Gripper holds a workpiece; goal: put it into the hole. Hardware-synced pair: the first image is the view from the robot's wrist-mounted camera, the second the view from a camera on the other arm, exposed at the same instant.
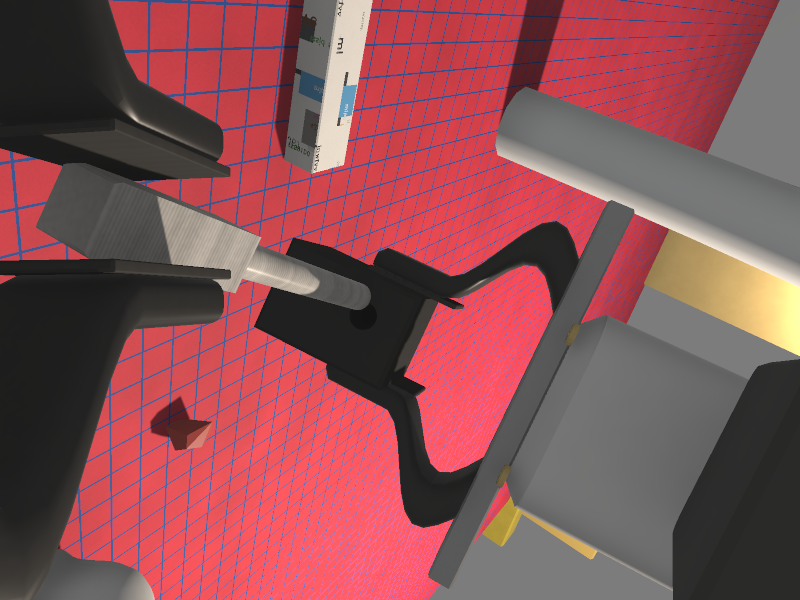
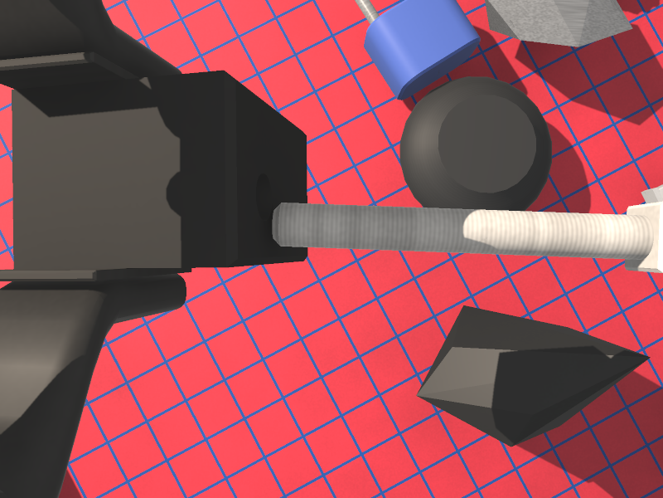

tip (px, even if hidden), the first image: (360, 297)
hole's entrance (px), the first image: (363, 315)
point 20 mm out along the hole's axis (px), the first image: (335, 318)
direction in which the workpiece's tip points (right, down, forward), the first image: [0.35, 0.13, 0.93]
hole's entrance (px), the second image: (264, 197)
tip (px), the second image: (274, 224)
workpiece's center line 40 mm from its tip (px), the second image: (585, 235)
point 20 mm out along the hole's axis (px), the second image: (424, 191)
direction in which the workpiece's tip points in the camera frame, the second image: [-1.00, -0.04, 0.02]
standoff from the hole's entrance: 0.5 mm
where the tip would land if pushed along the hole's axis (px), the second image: (270, 224)
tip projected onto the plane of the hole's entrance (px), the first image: (360, 297)
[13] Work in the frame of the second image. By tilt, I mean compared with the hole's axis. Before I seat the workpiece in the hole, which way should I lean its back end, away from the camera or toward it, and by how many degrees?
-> Toward the camera, by 11 degrees.
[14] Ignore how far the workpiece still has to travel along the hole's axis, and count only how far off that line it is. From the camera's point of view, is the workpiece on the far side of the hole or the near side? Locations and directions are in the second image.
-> The far side
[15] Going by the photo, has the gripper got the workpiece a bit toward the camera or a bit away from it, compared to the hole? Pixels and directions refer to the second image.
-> A bit away from the camera, 1.8 mm.
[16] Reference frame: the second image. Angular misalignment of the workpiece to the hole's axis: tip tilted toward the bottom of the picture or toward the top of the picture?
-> up
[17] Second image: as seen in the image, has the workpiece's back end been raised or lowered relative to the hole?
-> it's been lowered.
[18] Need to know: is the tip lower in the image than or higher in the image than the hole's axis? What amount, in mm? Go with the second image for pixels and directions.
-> lower, 3.5 mm
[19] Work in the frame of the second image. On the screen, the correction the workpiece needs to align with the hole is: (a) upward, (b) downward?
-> (a) upward
